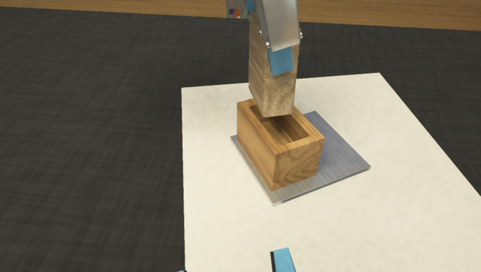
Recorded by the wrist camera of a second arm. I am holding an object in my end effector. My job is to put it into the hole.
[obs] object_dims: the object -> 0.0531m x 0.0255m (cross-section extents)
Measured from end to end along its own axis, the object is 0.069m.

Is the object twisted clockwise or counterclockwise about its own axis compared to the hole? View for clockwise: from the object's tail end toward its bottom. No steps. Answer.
clockwise
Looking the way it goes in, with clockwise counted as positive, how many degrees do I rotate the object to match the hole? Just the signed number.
-13
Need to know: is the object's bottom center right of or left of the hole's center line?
left
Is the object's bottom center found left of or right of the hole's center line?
left
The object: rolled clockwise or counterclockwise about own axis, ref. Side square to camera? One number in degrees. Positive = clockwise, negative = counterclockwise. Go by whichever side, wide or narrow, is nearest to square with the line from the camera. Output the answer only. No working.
-17
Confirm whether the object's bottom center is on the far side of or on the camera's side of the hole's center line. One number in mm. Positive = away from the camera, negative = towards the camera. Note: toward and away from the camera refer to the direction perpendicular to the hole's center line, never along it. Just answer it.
8.3
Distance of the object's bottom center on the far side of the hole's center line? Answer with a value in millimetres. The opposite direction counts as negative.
8.3
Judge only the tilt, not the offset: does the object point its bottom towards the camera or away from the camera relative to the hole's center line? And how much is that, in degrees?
towards, 7°
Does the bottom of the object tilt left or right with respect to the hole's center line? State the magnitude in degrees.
right, 1°
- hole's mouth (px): (278, 118)
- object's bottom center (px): (269, 100)
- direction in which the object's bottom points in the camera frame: [0.01, 0.82, 0.58]
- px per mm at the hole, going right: 1.2
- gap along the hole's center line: 13.2 mm
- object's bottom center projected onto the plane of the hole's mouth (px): (268, 112)
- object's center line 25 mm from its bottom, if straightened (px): (271, 75)
